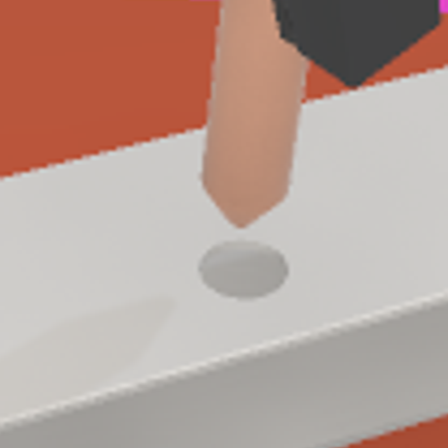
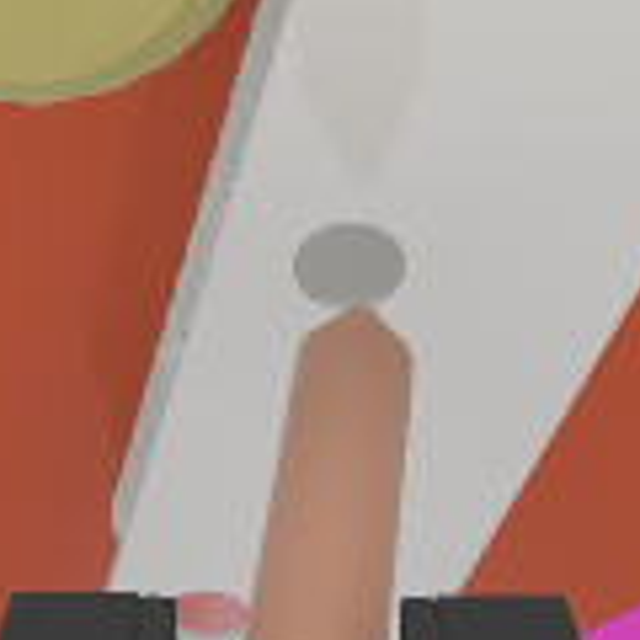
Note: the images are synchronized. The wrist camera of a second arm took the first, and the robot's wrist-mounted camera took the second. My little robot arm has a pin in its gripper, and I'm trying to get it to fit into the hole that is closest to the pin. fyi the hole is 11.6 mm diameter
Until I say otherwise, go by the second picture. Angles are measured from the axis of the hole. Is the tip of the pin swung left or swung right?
It's swung right.
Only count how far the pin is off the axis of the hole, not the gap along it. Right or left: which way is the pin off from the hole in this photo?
It's off to the right.
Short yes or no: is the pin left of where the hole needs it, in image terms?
No
